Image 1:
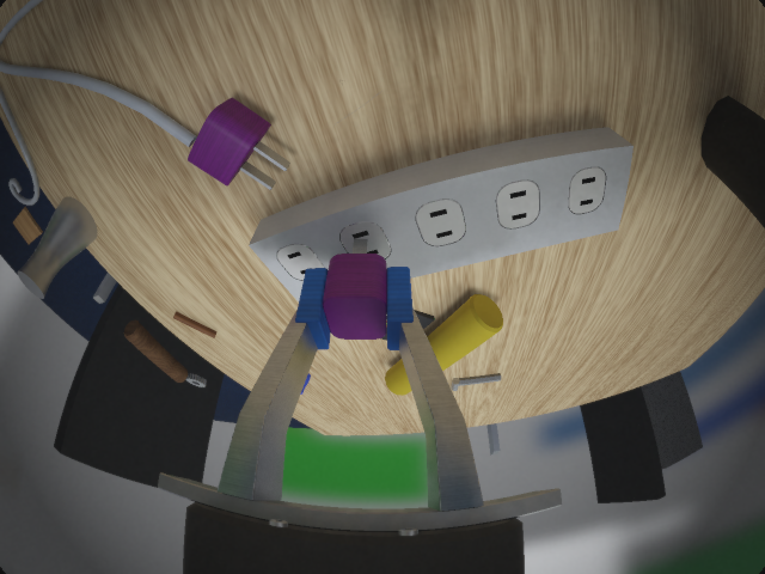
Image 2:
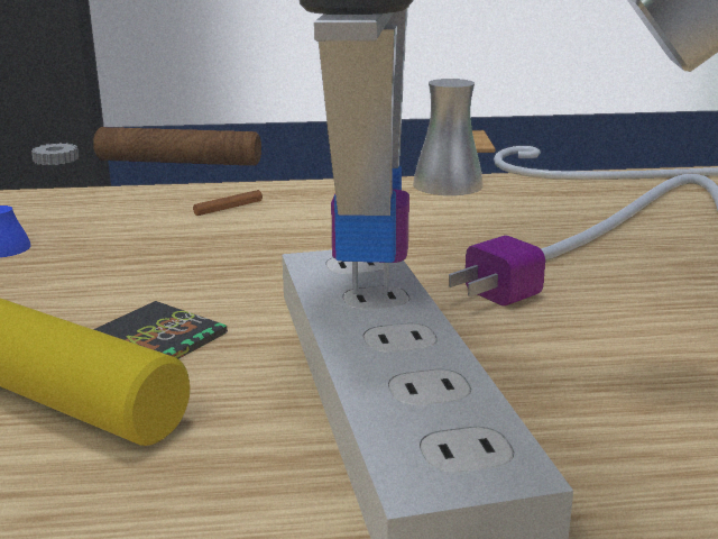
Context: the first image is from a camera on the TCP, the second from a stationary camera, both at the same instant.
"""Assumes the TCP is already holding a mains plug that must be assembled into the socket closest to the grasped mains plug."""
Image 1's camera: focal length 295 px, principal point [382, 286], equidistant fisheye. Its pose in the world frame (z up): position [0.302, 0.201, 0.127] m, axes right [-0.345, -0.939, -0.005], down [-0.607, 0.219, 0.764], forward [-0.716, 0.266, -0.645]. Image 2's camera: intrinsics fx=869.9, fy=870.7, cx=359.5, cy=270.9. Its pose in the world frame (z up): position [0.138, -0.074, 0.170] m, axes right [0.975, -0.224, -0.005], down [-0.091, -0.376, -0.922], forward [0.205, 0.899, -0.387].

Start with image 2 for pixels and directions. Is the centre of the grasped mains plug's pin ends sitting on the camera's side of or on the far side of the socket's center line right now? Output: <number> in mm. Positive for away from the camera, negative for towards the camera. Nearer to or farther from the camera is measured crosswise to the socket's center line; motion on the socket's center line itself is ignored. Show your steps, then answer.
Image 2: tip at [370, 292], socket at [376, 297]
Image 1: tip at [361, 249], socket at [365, 244]
Let g be the gap along the axis, d the offset away from image 2's camera, and s the offset to the right in image 2
s ≈ -2.3 mm
In image 2 it looks 2.0 mm out along the axis: 0.91 g + 0.41 d = 2.0
In image 1 it looks -1.8 mm across the axis (right is positive): -0.98 d - 0.2 s = -1.8
Solving: g = 1.2 mm, d = 2.3 mm
Answer: 2.3
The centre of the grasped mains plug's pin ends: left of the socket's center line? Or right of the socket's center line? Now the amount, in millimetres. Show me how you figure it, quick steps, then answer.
Tip at [370, 292], socket at [376, 297]
Gap along the axis ≈ 1.2 mm
Pushed straight in, it lands at [370, 294]
Its miss has a component of 5.5 px left
Scale that way ≈ 2.43 px/mm
Offset = 5.5 / 2.43 = 2.3 mm
Answer: 2.3 mm left
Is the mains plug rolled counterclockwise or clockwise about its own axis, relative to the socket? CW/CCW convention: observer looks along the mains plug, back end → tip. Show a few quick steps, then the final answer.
Across its tip, its midline runs from [353, 291] to [387, 292]
Matched to the socket, that would run from [353, 293] to [387, 290]
So it's rolled about 19° clockwise
Answer: clockwise
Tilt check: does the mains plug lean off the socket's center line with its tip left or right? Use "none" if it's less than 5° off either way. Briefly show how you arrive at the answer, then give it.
Tip at [370, 292]
10 mm back along its center line: [370, 269]
If it were straight, that would be at [370, 269]
The difference has a component of 0.0 px right
At about 2.45 px/mm, that's 0.0 / 2.45 = 0.0 mm
Its back end leans asin(0.0 / 10) = 0° that way
Answer: none
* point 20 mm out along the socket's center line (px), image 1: [363, 275]
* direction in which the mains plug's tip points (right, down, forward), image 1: [0.01, -0.76, 0.65]
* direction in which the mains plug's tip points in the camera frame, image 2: [0.00, 0.92, 0.39]
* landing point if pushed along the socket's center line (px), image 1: [361, 248]
